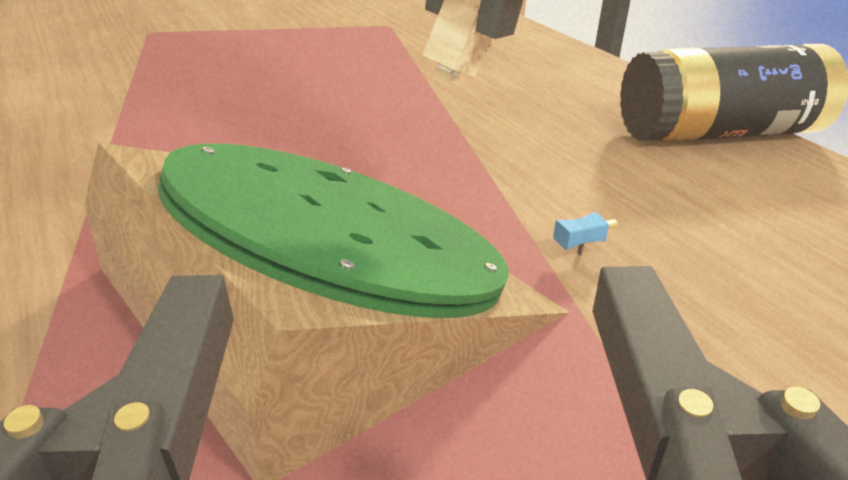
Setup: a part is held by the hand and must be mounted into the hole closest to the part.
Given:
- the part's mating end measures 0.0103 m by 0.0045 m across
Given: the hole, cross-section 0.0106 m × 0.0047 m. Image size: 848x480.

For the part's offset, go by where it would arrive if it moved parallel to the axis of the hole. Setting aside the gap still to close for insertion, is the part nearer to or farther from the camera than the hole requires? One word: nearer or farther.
nearer
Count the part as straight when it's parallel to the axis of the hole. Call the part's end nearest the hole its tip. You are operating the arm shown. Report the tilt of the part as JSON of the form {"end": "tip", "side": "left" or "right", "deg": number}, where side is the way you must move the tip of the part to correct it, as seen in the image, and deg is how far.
{"end": "tip", "side": "right", "deg": 2}
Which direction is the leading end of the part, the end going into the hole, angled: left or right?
left
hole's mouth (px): (375, 206)
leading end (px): (443, 78)
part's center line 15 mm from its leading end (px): (459, 41)
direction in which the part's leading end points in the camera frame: [-0.38, 0.88, 0.29]
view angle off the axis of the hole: 75 degrees
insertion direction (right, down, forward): [-0.34, 0.90, 0.28]
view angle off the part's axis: 86 degrees
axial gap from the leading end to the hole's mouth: 58.3 mm
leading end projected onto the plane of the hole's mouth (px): (393, 216)
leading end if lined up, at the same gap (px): (423, 70)
